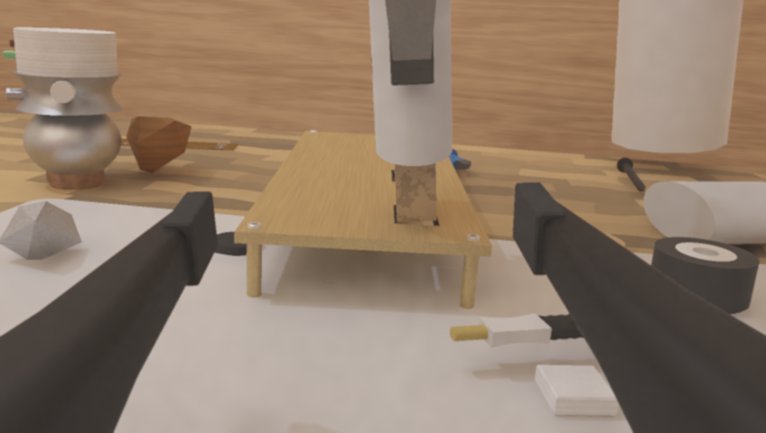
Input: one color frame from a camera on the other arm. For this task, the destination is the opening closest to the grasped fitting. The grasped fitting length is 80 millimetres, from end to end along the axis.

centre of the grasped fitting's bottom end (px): (415, 211)
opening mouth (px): (415, 214)
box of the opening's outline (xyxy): [395, 205, 437, 225]
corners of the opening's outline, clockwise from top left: (395, 205), (432, 207), (437, 225), (396, 223)
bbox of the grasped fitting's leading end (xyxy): [397, 201, 435, 222]
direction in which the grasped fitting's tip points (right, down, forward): [0.04, 0.95, 0.31]
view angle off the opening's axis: 74°
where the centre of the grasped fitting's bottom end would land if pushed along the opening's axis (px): (415, 214)
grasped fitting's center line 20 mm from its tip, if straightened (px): (419, 158)
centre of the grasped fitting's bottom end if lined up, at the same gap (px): (415, 211)
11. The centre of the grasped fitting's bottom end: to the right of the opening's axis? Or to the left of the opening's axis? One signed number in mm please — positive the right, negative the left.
0.0
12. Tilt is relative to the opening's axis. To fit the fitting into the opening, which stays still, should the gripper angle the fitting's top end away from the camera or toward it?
Angle the top end 3 degrees away from the camera.
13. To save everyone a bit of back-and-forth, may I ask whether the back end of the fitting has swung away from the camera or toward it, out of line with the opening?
Toward
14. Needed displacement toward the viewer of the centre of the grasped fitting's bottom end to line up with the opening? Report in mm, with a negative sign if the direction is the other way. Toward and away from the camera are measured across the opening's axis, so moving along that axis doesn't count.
0.0
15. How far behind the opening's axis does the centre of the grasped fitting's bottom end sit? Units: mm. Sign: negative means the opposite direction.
0.0
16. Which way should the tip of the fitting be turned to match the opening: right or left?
Left
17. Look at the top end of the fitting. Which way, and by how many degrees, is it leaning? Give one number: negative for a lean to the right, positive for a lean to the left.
+6°
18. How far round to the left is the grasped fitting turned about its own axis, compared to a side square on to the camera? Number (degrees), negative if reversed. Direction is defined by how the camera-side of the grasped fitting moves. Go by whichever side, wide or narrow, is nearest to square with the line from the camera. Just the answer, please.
-2
